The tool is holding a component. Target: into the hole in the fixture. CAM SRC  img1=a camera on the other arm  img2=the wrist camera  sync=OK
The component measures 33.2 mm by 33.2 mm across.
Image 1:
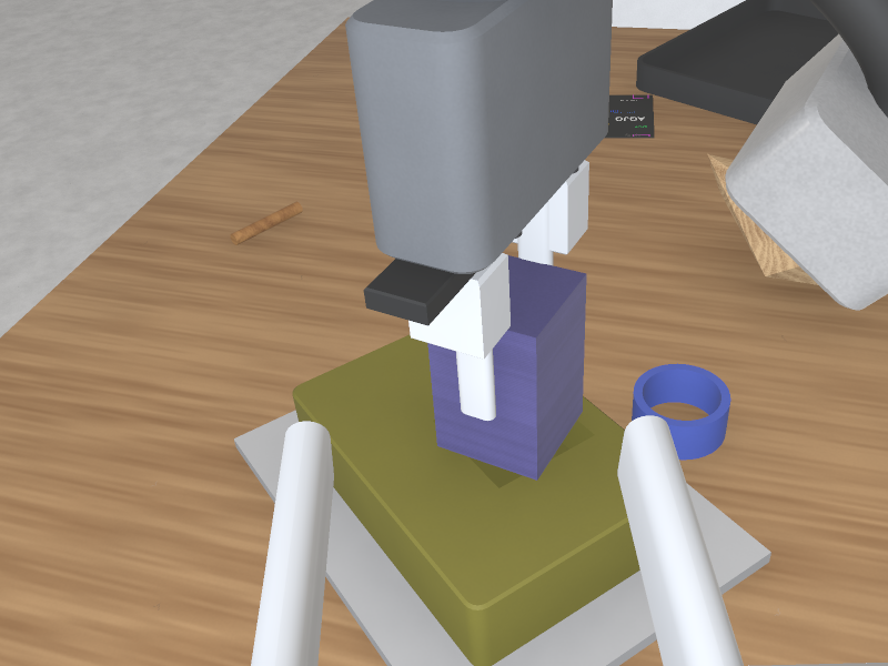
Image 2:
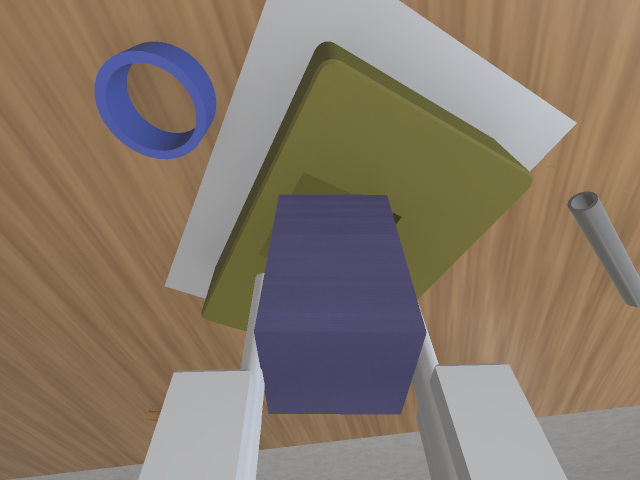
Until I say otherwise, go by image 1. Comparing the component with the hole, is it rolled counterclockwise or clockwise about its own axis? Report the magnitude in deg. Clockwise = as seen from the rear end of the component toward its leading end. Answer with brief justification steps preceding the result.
Across its leading end, its midline runs from (463, 413) to (560, 444)
Matched to the hole, that would run from (480, 400) to (544, 458)
So it's rolled about 27° counterclockwise
So: Counterclockwise, 27°
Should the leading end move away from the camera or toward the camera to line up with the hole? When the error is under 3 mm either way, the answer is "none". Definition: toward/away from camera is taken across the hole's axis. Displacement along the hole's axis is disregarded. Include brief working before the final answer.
Image 1: leading end at (510, 428), hole at (512, 427)
Image 2: leading end at (331, 237), hole at (327, 236)
Let g be the gap along the axis, d the offset away from image 1's camera, and s the offset to the right in image 1
s ≈ -0.4 mm
In image 1 it looks -0.3 mm out along the axis: 0.72 g + 0.69 d = -0.3
In image 2 it looks 1.3 mm across the axis (right is positive): -0.92 d - 0.39 s = 1.3
Solving: g = 0.8 mm, d = -1.2 mm
So: none
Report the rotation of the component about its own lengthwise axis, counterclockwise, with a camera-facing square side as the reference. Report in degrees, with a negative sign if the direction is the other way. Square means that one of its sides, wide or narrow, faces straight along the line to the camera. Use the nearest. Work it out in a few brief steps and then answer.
Across its leading end, its midline runs from (463, 413) to (560, 444)
Square to the camera, that would run from (457, 429) to (565, 427)
So it's rolled about 27° clockwise
So: -27
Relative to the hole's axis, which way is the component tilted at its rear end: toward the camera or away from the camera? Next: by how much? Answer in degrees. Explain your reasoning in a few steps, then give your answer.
If it were straight, the component would be seen about 46° from end-on
It's seen about 48° from end-on
Its rear end leans 48 - 46 = 2° away from the camera, so its leading end points toward the camera
So: Away, 2°
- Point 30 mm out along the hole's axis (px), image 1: (509, 352)
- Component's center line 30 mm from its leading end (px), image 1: (508, 350)
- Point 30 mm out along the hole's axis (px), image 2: (333, 303)
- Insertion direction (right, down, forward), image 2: [-0.03, -0.62, 0.79]
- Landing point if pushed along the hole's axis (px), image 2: (331, 235)
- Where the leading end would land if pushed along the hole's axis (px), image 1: (511, 430)
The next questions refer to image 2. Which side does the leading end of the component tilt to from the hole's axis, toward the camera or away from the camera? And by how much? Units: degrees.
0°
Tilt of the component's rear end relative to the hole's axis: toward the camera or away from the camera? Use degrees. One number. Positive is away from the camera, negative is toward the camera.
0
